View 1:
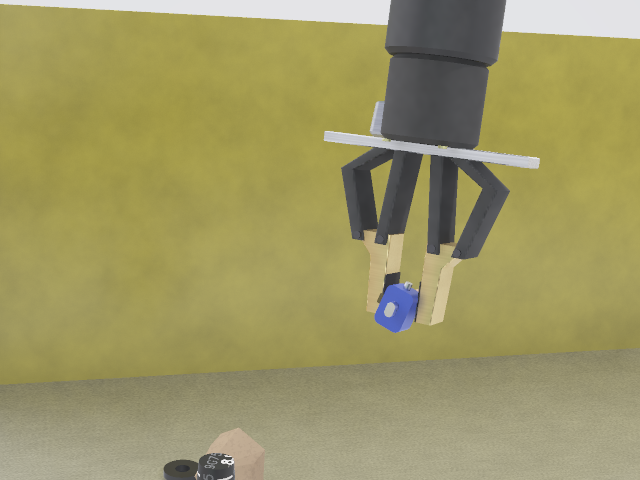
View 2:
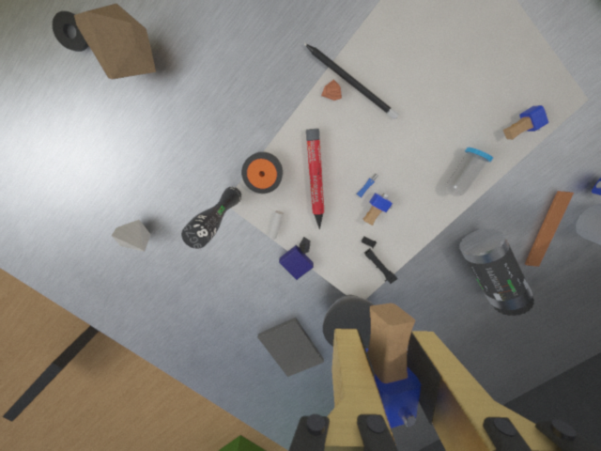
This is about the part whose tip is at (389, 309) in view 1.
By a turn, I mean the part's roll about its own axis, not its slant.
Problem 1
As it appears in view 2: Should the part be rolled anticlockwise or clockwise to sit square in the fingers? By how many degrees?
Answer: Clockwise, 17 degrees
